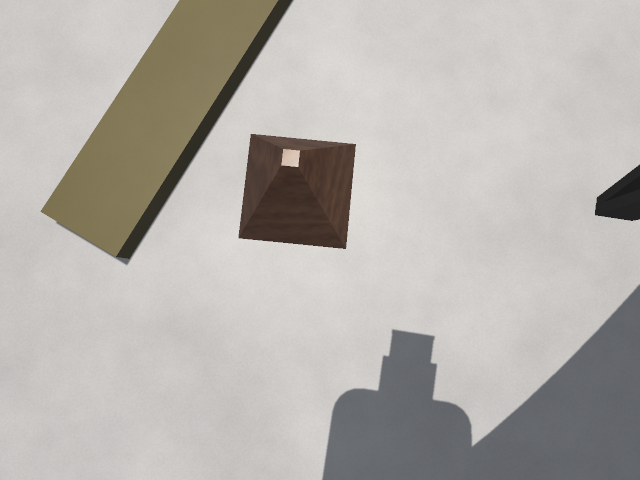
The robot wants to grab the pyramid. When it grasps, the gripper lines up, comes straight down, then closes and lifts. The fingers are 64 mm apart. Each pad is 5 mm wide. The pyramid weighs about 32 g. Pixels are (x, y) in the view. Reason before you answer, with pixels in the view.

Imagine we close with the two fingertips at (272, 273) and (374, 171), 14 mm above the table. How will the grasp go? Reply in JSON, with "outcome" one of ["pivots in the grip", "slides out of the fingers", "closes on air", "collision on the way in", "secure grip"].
Way in: clear.
The fingers overlap it by 15 mm from their tips.
They meet a corner or a slope.
That's too steep for friction to hold.
Answer: {"outcome": "slides out of the fingers"}
